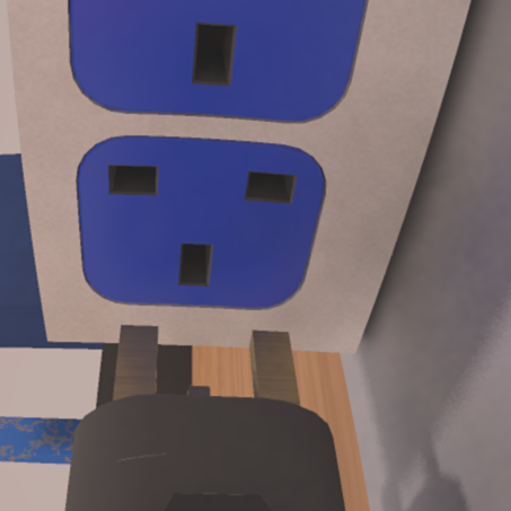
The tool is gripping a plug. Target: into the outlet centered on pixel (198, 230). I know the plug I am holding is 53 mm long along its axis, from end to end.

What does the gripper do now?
Move the plug 22.5 mm toward the camera. Then guide it straight in.
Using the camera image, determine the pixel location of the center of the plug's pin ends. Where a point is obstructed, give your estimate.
(200, 371)
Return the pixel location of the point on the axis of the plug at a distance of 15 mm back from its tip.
(201, 438)
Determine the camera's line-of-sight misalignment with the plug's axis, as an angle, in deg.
48
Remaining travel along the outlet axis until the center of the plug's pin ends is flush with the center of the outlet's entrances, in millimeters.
11.9 mm
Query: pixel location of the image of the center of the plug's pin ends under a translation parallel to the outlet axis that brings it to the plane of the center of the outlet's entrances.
(199, 326)
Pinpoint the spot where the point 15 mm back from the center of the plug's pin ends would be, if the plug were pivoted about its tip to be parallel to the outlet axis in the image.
(201, 438)
